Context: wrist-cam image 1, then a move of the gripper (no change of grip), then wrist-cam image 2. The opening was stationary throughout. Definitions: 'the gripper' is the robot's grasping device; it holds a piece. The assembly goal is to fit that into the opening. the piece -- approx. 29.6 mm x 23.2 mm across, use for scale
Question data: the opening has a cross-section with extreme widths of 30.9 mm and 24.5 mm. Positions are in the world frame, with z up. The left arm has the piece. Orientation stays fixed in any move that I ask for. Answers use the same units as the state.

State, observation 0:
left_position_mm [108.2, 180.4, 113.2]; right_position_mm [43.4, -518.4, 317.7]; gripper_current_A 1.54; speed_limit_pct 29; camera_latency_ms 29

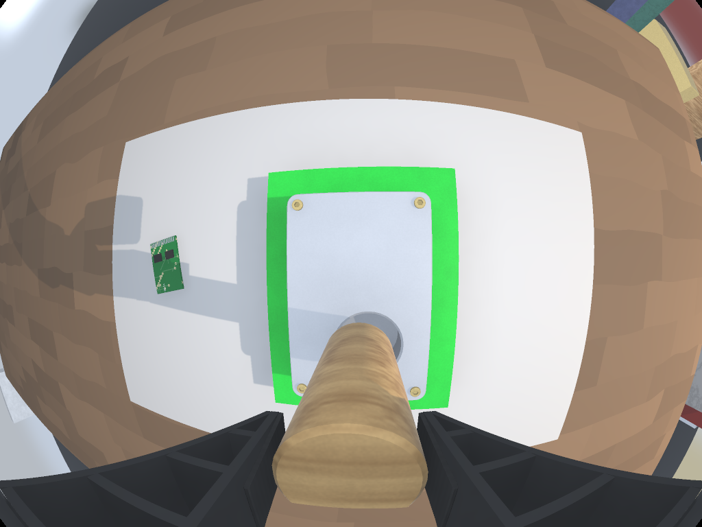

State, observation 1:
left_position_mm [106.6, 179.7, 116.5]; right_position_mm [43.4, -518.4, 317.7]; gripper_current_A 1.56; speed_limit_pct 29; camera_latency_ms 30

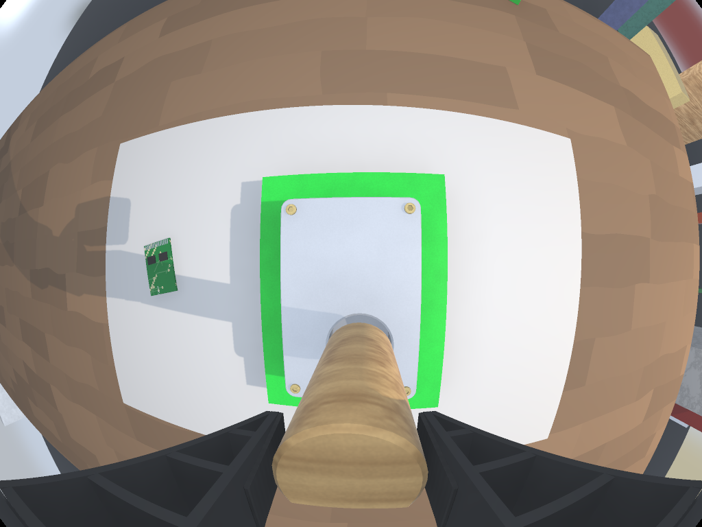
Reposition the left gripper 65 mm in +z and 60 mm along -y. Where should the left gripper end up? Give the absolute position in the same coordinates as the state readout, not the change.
[106.6, 119.7, 181.5]
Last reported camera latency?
30 ms
